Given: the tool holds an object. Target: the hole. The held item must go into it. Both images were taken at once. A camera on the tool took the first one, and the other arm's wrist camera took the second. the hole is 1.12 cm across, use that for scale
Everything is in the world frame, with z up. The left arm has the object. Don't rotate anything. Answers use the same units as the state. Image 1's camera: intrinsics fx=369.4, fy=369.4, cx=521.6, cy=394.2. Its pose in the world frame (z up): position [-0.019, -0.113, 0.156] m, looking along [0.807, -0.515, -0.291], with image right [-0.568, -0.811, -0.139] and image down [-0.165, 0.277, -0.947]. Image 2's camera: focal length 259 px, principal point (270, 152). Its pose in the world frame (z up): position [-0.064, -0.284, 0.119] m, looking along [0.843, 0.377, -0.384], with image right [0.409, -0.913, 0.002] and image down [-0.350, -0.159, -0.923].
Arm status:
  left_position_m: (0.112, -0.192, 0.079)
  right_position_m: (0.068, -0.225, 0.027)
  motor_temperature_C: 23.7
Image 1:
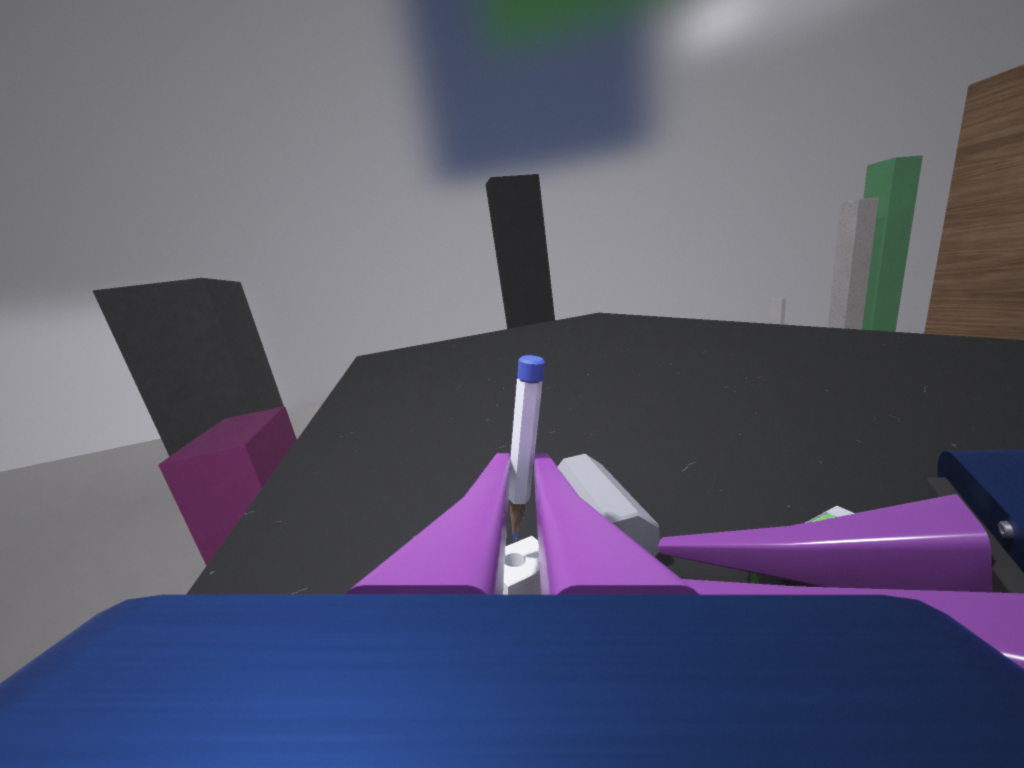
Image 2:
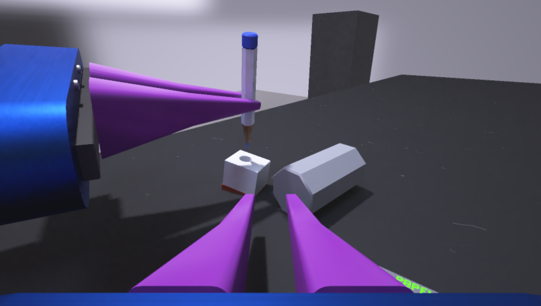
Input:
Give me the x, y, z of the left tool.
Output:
(0.112, -0.192, 0.079)
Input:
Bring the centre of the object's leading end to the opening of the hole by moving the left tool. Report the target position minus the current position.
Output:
(0.000, 0.002, -0.010)
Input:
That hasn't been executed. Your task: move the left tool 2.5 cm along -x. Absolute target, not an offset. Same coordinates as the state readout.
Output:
(0.087, -0.192, 0.079)
